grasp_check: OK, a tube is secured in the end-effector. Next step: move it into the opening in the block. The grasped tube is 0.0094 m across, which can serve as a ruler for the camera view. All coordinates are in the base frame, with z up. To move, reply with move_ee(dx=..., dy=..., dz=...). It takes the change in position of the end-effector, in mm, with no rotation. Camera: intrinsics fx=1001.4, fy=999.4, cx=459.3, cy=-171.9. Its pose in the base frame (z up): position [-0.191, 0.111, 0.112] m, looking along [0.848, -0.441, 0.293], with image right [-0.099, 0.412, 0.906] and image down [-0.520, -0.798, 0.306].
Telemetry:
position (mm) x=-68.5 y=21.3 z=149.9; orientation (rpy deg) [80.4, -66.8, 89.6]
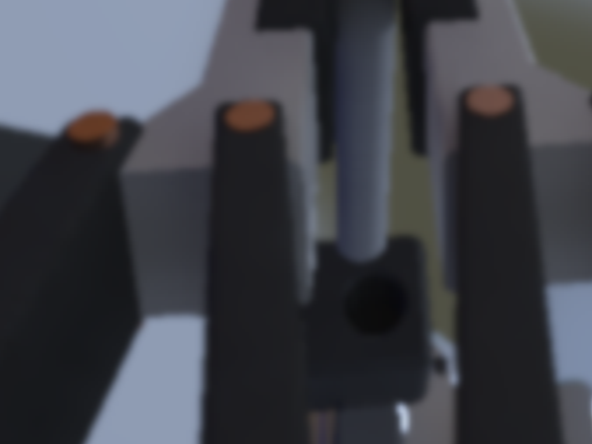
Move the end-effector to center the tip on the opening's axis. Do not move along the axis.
move_ee(dx=-2.7, dy=0.6, dz=2.8)
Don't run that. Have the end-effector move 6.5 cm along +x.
move_ee(dx=65.0, dy=0.0, dz=0.0)
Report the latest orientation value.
[80.4, -66.8, 89.6]
